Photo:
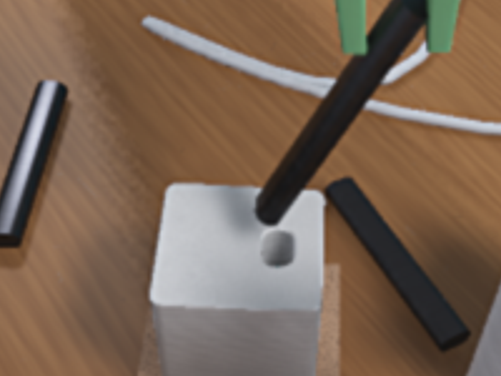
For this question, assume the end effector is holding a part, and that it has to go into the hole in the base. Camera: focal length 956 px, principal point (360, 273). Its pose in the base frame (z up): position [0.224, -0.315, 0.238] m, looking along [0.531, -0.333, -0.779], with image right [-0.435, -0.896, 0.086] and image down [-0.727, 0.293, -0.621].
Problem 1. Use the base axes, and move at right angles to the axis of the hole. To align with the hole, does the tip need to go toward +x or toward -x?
-x
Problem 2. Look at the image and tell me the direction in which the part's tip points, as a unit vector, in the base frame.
[0.15, 0.39, -0.91]
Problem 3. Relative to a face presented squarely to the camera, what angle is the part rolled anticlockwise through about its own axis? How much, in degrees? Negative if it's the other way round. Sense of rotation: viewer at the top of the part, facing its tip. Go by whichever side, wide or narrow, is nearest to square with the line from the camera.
22
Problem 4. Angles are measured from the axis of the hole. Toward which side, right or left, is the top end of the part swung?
right
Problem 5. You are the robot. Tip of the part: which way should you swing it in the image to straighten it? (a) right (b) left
a
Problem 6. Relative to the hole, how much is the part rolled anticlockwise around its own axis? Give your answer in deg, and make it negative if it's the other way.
0
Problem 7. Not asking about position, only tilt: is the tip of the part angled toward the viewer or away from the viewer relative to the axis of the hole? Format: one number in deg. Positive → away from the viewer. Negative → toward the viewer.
-1
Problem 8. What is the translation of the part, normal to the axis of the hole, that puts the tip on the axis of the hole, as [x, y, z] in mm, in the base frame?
[-6.0, -0.8, 0.0]
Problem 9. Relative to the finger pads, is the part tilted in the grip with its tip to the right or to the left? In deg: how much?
31° left
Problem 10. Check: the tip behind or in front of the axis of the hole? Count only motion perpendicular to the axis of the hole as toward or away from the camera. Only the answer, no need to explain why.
behind
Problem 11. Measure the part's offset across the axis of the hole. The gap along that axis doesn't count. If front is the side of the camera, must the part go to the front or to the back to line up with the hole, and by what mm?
To the front, 5.2 mm.
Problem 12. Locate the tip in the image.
(267, 210)
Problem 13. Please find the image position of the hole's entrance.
(278, 246)
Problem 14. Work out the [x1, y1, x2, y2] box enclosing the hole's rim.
[260, 228, 294, 265]
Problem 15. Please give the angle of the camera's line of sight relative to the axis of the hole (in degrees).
40
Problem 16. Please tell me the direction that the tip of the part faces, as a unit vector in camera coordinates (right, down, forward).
[-0.50, 0.57, 0.66]
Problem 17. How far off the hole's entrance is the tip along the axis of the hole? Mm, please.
10.0 mm
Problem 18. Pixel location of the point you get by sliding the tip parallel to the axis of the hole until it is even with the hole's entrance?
(267, 233)
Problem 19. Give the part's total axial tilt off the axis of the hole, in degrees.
25
